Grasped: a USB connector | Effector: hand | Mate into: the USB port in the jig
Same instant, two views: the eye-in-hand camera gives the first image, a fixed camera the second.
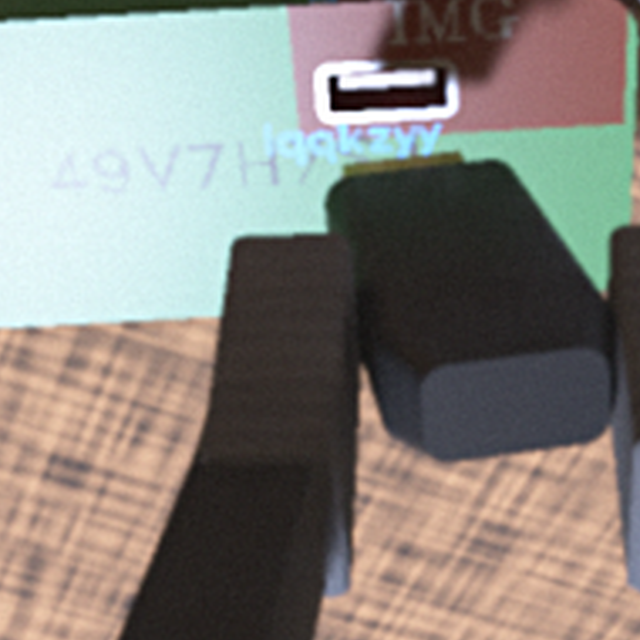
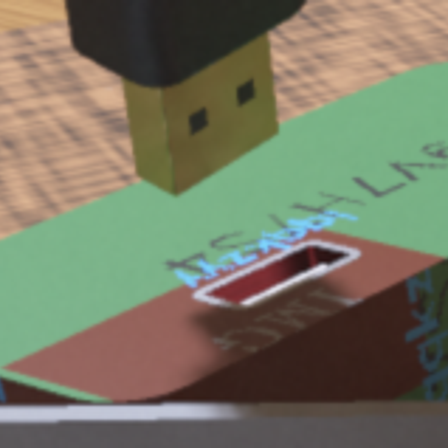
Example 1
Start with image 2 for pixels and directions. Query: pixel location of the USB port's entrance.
[278, 274]
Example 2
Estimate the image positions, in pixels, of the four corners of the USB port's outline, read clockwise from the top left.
[200, 295], [310, 244], [354, 254], [244, 306]
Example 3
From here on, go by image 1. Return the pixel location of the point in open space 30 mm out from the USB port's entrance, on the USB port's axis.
[392, 265]
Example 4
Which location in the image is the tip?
[402, 177]
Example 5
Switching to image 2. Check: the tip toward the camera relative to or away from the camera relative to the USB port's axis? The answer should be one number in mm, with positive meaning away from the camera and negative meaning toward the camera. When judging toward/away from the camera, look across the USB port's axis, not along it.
2.5
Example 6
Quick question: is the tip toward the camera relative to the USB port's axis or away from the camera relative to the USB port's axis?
Away
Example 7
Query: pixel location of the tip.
[209, 155]
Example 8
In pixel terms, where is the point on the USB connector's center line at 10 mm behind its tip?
[195, 48]
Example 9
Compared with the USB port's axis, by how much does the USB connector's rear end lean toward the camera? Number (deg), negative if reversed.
17.0
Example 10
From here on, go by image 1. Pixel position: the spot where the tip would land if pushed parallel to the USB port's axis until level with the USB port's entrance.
[400, 125]
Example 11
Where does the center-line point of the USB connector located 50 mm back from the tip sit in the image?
[509, 391]
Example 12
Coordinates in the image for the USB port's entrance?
[387, 90]
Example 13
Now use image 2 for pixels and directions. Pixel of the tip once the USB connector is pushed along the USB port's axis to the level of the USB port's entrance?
[232, 270]
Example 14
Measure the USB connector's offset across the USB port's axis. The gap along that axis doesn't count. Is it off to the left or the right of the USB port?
left
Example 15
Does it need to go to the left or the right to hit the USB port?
right
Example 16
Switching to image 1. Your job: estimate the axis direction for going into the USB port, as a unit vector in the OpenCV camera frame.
[-0.01, -0.59, 0.81]
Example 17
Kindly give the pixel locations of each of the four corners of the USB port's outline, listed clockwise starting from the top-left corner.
[324, 72], [447, 65], [449, 108], [327, 115]
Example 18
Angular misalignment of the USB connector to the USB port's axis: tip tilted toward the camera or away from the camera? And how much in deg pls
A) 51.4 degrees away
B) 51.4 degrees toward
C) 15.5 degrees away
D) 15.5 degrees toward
C
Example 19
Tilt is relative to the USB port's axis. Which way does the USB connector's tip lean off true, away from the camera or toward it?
Away
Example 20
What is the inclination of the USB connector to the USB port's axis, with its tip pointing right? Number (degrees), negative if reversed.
-7.9
